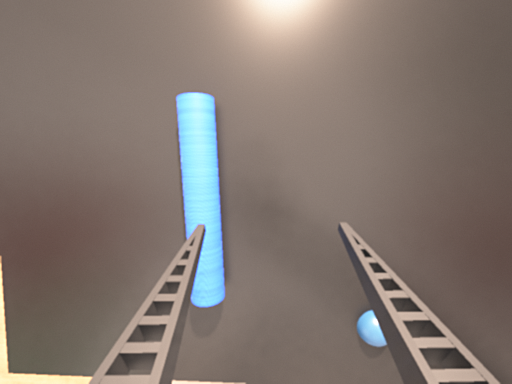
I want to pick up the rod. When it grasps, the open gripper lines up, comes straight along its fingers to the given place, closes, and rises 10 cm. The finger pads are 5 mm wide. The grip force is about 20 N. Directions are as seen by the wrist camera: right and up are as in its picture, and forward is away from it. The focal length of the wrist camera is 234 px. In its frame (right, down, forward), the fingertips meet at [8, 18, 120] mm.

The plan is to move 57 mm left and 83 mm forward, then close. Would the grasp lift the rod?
No.
